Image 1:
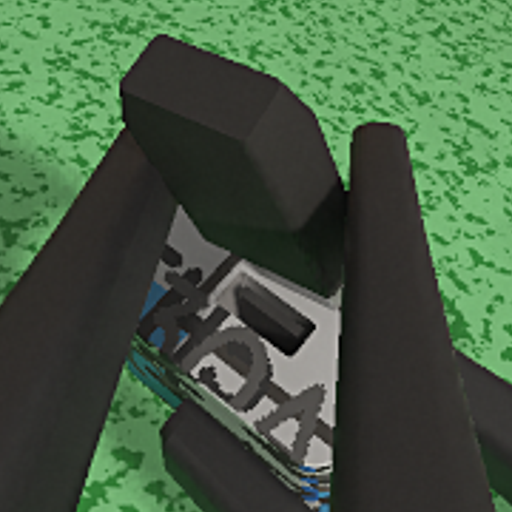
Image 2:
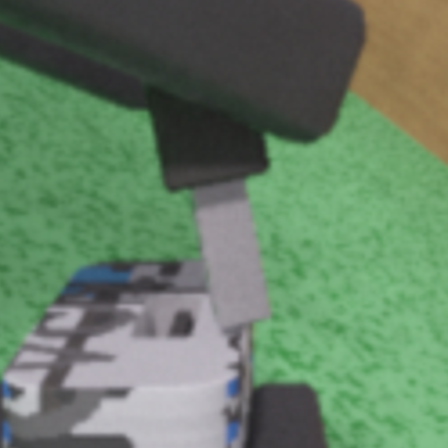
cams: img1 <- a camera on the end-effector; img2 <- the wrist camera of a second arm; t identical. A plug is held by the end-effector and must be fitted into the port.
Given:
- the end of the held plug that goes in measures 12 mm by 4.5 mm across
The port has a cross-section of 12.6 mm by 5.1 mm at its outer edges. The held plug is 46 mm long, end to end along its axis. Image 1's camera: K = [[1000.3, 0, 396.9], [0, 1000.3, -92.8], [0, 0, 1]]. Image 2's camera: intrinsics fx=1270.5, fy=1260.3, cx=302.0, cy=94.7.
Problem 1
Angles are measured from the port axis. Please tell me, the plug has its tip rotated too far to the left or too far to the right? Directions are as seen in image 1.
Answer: Too far to the right.
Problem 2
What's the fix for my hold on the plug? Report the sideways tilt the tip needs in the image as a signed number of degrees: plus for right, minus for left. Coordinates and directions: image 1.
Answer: -10°
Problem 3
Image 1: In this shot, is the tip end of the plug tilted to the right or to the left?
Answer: It's tilted to the right.
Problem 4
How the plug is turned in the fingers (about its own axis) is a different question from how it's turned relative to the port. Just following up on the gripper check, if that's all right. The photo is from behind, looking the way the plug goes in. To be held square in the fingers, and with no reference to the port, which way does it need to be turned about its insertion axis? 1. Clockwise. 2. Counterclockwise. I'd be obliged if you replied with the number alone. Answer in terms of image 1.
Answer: 2
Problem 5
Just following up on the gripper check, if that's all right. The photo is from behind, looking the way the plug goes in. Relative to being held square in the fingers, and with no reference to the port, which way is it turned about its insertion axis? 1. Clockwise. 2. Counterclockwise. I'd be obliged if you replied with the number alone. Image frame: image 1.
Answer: 1
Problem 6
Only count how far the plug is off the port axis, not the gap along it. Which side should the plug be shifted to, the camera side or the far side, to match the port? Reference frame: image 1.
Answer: The camera side, 3.2 mm.
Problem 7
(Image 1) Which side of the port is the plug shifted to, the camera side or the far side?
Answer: The far side, 3.2 mm.
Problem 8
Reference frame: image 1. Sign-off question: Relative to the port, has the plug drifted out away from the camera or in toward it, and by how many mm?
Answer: Out away from the camera, 3.2 mm
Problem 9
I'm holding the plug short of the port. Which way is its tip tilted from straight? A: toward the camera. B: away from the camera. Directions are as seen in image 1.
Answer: B
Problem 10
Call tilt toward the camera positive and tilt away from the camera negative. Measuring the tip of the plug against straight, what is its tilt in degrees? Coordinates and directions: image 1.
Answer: -5°
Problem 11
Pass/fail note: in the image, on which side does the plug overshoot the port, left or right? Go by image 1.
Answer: Right
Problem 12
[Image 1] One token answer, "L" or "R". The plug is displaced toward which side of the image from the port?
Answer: R
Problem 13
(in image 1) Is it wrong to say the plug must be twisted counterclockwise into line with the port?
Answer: Yes
